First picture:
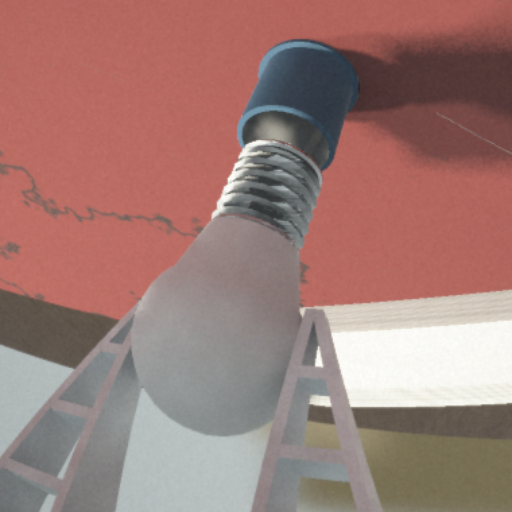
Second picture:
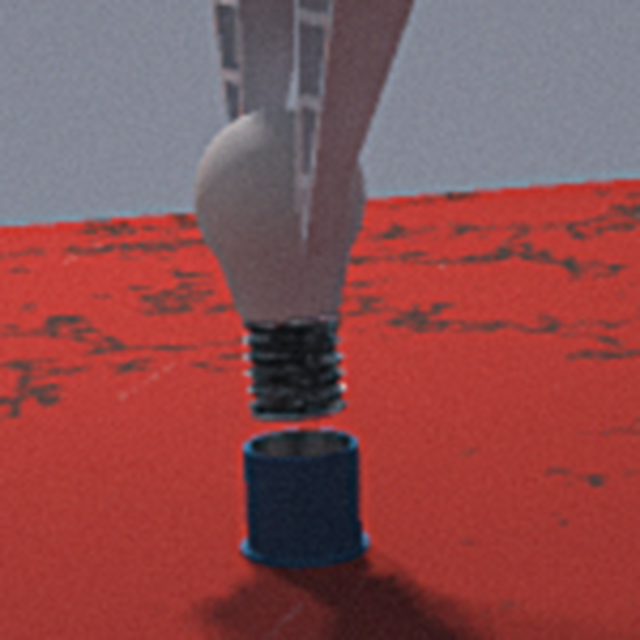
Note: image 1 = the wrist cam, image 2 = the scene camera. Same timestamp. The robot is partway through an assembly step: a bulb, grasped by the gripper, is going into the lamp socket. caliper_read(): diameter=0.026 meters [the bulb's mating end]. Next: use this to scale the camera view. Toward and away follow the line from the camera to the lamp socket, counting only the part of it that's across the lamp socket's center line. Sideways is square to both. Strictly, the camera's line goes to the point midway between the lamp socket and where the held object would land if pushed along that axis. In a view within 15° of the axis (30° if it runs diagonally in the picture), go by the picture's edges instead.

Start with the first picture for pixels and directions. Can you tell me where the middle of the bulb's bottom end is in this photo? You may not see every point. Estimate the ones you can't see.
x=282, y=167
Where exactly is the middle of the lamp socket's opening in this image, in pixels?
x=284, y=144
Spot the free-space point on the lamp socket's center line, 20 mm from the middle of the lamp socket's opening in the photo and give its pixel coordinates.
x=266, y=198
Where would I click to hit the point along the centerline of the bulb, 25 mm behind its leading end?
x=253, y=242
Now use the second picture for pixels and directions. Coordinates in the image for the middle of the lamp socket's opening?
x=300, y=443
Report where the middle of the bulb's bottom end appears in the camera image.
x=298, y=413
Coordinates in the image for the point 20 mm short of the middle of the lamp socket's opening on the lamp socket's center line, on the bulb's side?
x=297, y=366
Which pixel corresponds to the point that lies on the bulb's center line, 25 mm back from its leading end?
x=290, y=315
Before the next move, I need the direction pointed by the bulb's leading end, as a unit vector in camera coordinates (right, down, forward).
[0.09, 0.93, 0.36]
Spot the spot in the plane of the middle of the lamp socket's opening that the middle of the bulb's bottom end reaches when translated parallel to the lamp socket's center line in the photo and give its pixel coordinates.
x=299, y=444
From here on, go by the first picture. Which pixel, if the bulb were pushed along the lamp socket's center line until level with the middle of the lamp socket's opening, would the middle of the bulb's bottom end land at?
x=289, y=146
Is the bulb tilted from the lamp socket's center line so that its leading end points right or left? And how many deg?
3 deg right
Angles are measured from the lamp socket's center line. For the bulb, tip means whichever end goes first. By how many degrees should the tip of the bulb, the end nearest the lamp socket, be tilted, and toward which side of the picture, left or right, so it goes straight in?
3° to the left
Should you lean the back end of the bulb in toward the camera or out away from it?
toward
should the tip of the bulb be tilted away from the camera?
yes
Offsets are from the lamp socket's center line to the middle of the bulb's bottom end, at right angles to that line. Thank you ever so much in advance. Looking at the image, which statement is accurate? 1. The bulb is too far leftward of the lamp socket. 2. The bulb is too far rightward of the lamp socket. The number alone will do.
2
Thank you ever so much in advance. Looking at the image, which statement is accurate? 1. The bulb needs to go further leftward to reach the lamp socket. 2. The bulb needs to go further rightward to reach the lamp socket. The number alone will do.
1
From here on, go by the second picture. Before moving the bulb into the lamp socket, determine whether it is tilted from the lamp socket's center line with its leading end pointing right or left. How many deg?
3 deg right
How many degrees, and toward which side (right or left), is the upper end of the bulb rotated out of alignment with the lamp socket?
3° to the left
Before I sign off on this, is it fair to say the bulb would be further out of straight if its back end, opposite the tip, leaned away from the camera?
Yes
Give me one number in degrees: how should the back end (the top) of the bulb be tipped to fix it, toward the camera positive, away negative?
+3°
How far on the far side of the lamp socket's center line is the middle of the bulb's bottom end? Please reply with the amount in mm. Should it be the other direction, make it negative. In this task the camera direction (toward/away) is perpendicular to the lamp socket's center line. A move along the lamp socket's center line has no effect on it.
-1.5
